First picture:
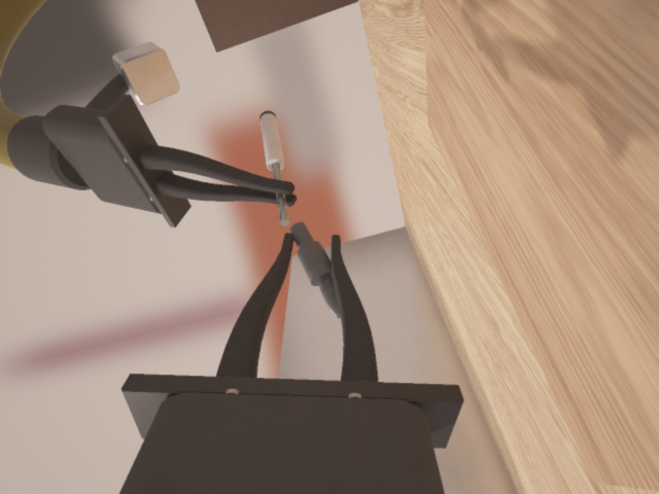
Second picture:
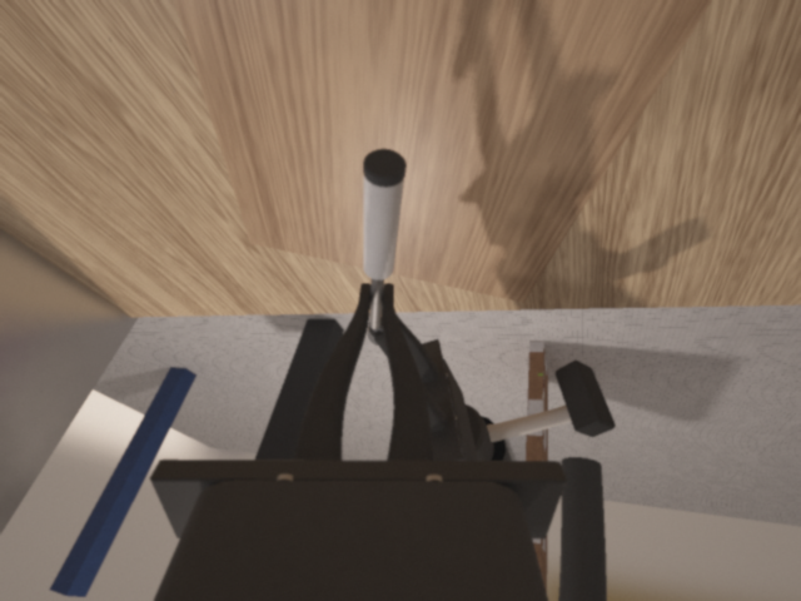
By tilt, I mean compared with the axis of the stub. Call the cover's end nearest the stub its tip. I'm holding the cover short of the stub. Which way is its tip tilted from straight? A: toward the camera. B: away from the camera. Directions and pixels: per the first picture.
A

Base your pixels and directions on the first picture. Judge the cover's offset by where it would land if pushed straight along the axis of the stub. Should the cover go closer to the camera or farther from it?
Farther

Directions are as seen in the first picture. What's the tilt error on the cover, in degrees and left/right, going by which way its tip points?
14.0° left

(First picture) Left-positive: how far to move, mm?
6 mm
